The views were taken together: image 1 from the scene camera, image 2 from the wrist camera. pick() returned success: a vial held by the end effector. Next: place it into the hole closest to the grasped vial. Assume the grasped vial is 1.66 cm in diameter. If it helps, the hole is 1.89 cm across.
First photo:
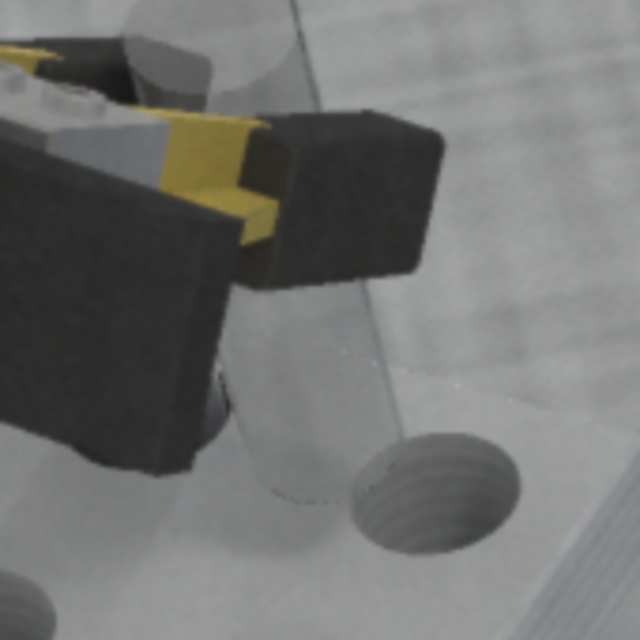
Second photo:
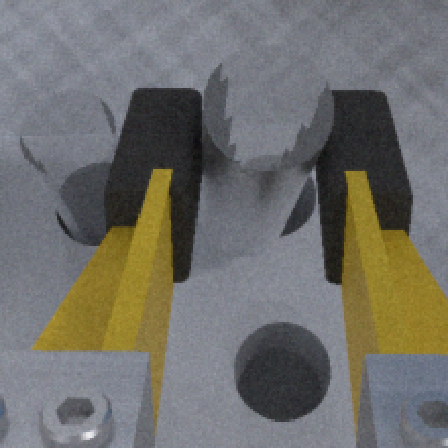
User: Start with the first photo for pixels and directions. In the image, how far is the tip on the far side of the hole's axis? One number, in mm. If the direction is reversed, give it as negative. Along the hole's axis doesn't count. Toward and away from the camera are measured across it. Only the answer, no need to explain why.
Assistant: -3
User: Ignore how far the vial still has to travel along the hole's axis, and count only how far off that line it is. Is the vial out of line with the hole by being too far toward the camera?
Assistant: Yes
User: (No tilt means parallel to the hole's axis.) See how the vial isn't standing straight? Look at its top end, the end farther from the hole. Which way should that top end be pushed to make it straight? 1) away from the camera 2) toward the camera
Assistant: 1
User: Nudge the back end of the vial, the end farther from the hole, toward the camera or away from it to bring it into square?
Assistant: Away from it
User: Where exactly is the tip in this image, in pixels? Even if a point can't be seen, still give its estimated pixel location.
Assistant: (327, 446)
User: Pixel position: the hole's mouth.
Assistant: (434, 492)
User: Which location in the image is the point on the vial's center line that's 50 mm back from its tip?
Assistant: (241, 138)
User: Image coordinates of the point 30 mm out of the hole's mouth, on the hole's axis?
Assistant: (395, 291)
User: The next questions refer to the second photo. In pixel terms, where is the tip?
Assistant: (242, 214)
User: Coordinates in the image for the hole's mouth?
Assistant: (271, 195)
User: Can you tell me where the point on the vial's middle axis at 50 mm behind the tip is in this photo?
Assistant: (260, 142)
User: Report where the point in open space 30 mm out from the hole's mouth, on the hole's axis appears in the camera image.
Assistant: (274, 137)
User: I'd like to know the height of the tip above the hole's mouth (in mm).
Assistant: 13 mm
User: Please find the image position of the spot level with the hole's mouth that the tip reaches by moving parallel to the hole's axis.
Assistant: (243, 234)
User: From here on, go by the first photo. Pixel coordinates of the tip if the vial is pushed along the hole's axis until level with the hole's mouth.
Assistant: (345, 529)
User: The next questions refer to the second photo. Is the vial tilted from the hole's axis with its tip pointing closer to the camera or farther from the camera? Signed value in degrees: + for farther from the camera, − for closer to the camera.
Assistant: +7
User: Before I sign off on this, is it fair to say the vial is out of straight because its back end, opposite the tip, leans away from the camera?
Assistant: No
